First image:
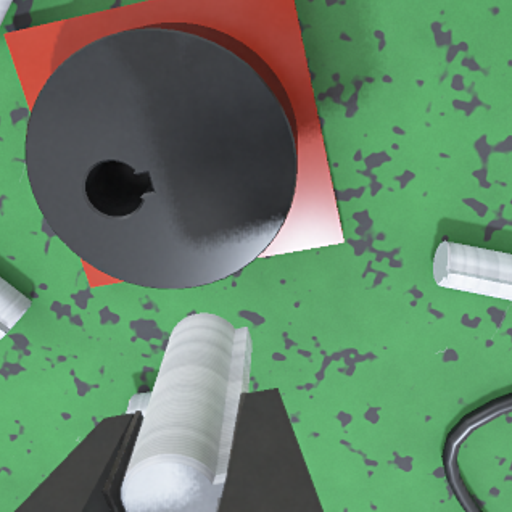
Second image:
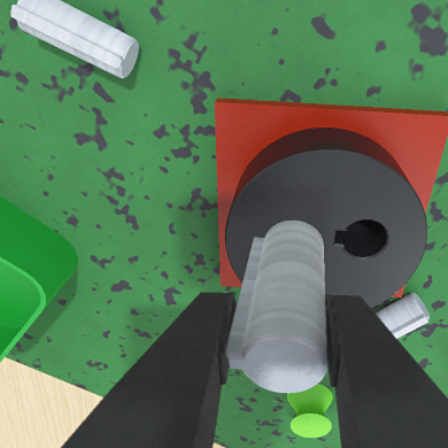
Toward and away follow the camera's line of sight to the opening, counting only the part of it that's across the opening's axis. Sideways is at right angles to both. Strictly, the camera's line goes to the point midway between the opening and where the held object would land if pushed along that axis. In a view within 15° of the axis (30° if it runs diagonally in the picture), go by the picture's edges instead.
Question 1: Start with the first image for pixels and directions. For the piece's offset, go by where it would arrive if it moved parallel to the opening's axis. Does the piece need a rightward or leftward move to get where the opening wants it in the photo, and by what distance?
Leftward, 41.2 mm

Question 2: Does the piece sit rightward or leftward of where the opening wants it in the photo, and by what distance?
Rightward, 41.2 mm

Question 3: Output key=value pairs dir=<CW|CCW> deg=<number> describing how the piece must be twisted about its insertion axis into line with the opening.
dir=CW deg=2

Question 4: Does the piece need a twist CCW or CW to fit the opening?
It needs a 2° twist CW.

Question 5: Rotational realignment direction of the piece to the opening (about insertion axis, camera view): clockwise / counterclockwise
clockwise

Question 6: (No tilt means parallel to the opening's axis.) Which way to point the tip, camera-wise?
Toward the camera.

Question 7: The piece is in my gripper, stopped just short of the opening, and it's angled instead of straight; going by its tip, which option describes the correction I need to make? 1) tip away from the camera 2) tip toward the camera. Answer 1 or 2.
2
